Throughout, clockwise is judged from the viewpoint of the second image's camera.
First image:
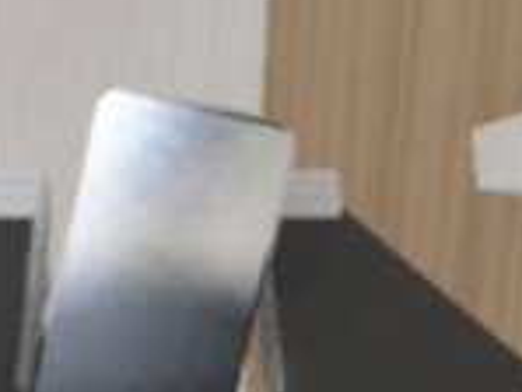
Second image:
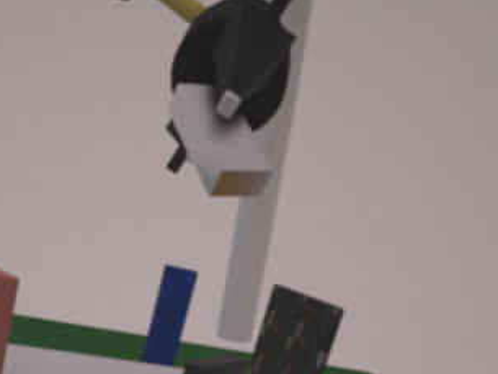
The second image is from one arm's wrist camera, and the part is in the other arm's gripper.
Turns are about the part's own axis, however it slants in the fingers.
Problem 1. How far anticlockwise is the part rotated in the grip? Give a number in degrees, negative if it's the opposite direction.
13
